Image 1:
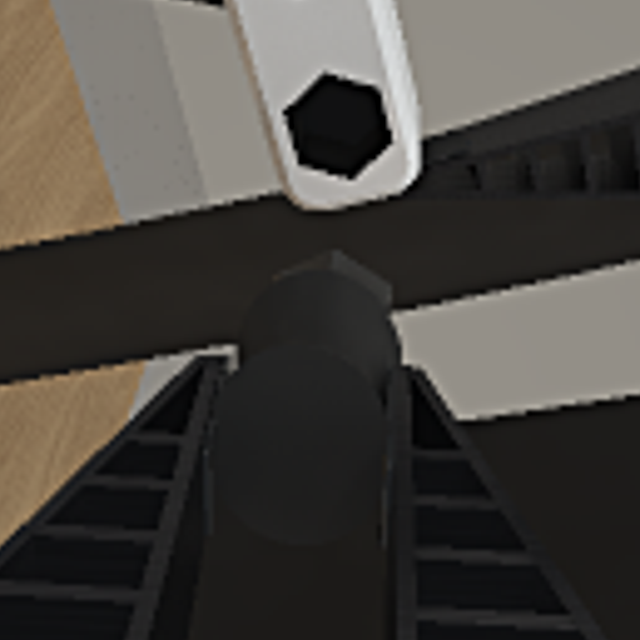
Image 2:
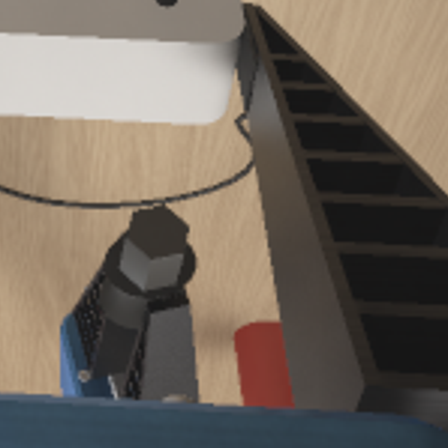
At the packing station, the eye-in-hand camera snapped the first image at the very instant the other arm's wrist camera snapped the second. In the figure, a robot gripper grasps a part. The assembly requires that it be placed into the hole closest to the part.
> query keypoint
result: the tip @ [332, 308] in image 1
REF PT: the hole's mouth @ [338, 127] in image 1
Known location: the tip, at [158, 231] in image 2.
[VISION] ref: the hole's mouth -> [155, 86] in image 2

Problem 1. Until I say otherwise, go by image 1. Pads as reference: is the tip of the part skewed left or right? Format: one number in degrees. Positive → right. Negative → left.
4
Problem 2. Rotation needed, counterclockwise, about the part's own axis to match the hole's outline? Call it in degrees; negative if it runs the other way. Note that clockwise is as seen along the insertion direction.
17
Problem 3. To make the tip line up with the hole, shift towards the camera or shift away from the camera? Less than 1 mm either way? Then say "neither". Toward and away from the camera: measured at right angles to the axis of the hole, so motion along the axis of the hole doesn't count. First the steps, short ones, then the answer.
Image 1: tip at [332, 308], hole at [338, 127]
Image 2: tip at [158, 231], hole at [155, 86]
Let g be the gap along the axis, d the offset away from image 1's camera, and s the offset to the right in image 1
s ≈ 2.1 mm
In image 1 it looks 27.6 mm out along the axis: 0.35 g + 0.94 d - 0.01 s = 27.6
In image 2 it looks 44.4 mm out along the axis: 0.7 g - 0.32 d + 0.64 s = 44.4
Solving: g = 64.0 mm, d = 5.5 mm
Final answer: Towards
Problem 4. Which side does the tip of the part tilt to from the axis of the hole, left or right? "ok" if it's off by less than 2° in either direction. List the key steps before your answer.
Tip at [332, 308]
30 mm back along its center line: [309, 404]
If it were straight, that would be at [322, 410]
The difference has a component of 13.5 px left
At about 7.18 px/mm, that's 13.5 / 7.18 = 1.9 mm
Its rear end leans asin(1.9 / 30) = 4° that way, so its tip points right
Final answer: Right
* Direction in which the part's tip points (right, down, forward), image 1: [0.11, -0.53, 0.84]
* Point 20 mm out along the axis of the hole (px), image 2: [149, 137]
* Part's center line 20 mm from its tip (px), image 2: [150, 263]
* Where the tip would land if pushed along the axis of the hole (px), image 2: [180, 87]
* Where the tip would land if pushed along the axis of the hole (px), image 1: [346, 156]
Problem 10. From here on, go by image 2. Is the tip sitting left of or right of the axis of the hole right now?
Right
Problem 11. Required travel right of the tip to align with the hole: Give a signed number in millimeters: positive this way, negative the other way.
-6.1
